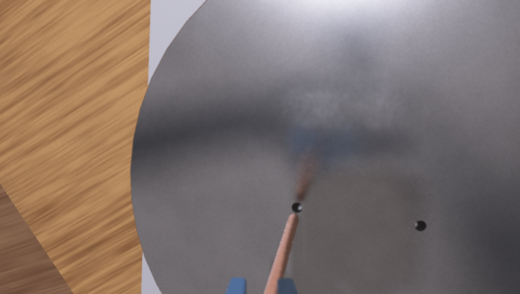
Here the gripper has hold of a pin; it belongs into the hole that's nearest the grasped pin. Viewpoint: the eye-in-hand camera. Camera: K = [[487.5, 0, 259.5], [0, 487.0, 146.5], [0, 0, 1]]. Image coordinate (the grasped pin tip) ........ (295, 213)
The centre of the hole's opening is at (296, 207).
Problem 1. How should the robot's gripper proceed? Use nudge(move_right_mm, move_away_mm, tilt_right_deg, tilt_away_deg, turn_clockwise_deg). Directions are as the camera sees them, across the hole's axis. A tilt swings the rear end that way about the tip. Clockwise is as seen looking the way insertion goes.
nudge(0.0, 0.1, 0, 0, 0)
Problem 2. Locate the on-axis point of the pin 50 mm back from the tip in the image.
(277, 274)
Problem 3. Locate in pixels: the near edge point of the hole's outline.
(298, 202)
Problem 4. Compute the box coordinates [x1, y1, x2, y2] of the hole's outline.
[291, 202, 302, 212]
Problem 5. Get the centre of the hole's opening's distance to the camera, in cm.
19.9 cm
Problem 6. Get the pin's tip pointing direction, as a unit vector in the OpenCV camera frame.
[0.17, -0.23, 0.96]
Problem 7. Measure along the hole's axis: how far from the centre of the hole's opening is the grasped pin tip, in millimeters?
6.7 mm
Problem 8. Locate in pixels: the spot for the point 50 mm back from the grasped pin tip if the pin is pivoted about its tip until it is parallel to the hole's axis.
(277, 274)
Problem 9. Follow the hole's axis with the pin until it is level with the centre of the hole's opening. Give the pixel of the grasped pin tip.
(297, 207)
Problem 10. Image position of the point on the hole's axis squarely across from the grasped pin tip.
(295, 213)
